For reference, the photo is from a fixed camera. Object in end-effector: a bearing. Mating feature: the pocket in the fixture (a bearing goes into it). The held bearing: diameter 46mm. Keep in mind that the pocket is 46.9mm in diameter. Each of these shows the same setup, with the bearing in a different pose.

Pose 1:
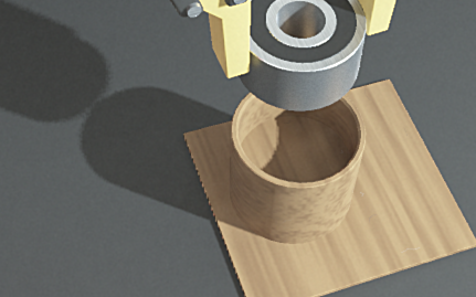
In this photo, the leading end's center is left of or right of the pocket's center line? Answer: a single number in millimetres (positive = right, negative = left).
-4

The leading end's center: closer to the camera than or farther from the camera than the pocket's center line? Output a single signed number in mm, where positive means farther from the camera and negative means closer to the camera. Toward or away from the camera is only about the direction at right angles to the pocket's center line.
+13
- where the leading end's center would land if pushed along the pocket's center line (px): [292, 102]

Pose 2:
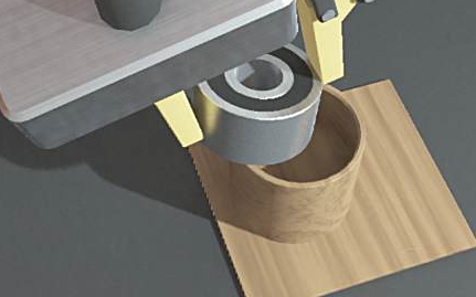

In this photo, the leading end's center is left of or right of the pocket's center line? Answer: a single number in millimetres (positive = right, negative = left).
-18

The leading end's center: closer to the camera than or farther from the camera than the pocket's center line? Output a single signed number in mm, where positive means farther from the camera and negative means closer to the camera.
-6
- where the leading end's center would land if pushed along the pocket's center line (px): [250, 137]

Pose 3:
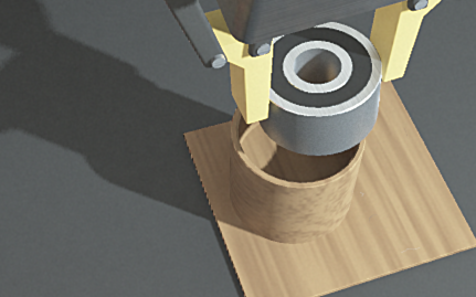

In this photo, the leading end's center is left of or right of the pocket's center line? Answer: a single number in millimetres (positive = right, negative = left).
+6

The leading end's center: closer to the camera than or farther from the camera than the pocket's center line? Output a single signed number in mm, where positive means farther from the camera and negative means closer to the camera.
+3
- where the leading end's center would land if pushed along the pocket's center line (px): [314, 125]

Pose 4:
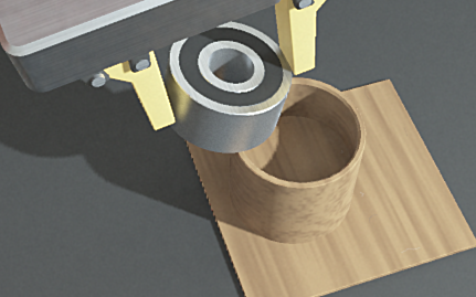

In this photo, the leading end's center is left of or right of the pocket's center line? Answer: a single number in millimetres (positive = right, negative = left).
-31

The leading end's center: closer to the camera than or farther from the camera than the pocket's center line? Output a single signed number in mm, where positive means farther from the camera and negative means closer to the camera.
+6
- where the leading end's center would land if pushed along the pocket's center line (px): [219, 112]

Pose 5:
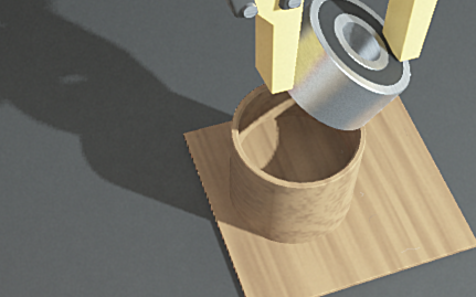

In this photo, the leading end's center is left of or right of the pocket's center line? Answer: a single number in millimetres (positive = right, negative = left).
+6

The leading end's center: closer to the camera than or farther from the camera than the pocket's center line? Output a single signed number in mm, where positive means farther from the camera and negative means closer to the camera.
+9
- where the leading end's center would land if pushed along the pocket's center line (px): [317, 114]

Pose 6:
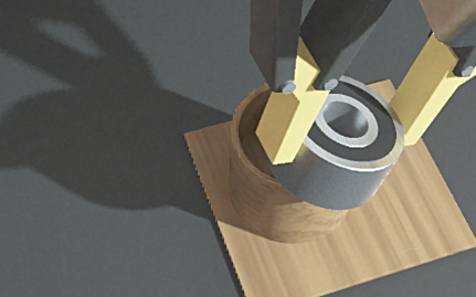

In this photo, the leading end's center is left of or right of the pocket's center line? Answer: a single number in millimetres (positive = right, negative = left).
+11

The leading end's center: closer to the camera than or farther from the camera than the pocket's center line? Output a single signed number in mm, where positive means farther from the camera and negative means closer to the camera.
-17
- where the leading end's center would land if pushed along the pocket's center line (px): [320, 171]

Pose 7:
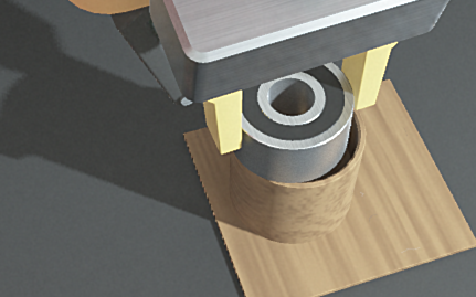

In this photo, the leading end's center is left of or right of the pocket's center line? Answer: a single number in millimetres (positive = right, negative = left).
-4

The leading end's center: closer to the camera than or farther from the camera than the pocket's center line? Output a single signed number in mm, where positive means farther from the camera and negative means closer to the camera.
-2
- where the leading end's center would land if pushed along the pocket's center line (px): [288, 133]
